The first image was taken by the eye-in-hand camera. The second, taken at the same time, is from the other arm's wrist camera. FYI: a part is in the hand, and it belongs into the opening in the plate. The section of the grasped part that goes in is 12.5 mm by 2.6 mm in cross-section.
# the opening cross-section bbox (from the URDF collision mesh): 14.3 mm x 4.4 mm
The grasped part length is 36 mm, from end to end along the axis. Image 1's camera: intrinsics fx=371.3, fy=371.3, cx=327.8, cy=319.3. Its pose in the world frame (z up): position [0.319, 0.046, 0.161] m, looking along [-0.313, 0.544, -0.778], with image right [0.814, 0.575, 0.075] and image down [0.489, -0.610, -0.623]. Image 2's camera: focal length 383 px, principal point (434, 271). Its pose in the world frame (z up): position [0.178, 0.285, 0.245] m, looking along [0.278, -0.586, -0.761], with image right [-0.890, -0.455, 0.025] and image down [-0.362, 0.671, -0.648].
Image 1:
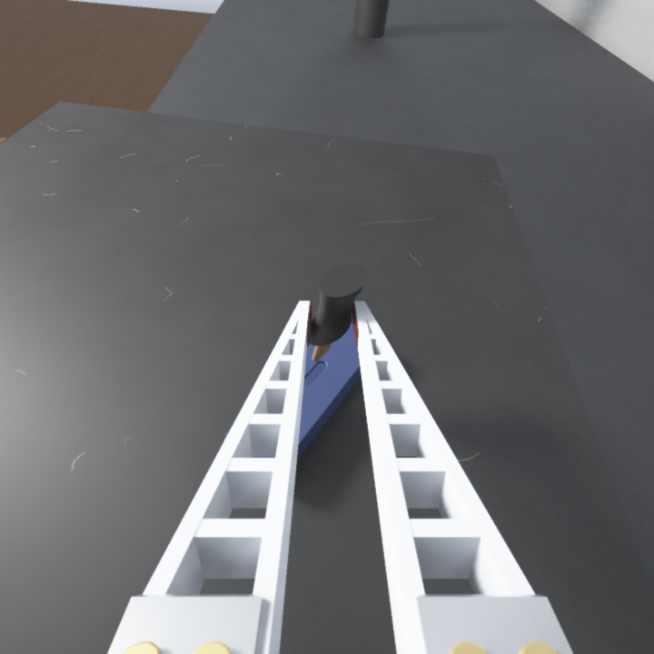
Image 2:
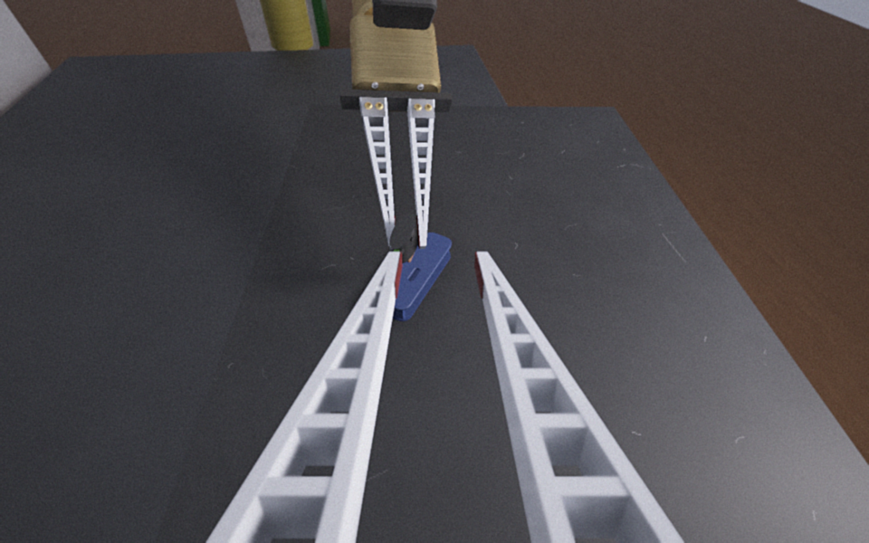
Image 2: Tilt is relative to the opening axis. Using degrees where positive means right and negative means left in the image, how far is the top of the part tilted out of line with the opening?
-9°

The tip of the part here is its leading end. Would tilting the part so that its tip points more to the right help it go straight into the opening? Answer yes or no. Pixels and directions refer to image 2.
no

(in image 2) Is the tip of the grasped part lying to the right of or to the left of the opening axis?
left

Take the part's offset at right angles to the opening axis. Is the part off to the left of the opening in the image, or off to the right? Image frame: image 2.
It's off to the left.

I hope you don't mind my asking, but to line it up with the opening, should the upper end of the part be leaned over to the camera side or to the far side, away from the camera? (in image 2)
Far side

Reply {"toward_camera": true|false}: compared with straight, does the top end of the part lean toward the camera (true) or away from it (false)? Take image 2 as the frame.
{"toward_camera": true}

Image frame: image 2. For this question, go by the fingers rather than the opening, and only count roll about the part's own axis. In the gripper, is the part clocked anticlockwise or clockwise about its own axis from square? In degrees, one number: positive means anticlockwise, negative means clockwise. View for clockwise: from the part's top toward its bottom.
-29

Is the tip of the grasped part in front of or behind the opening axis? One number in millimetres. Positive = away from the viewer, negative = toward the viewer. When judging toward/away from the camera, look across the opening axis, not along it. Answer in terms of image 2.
2

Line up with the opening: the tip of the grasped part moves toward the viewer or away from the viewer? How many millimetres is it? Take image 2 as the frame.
2 mm toward
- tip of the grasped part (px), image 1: (320, 353)
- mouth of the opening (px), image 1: (315, 372)
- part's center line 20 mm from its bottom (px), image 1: (333, 315)
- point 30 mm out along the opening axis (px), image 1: (319, 332)
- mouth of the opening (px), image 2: (414, 274)
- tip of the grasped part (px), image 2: (411, 255)
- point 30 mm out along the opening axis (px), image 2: (413, 247)
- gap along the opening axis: 19 mm
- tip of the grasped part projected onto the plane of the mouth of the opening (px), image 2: (411, 272)
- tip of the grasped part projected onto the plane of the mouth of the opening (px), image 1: (318, 377)
